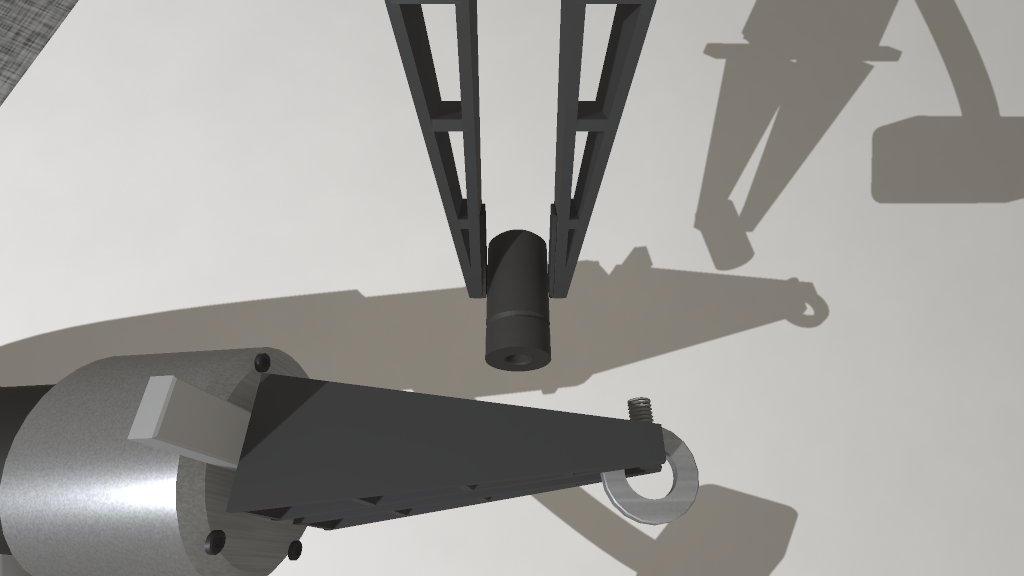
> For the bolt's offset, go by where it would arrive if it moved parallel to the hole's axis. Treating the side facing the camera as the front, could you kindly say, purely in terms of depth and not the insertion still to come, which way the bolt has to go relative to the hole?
Toward the front
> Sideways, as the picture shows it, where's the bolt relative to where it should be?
Too far right
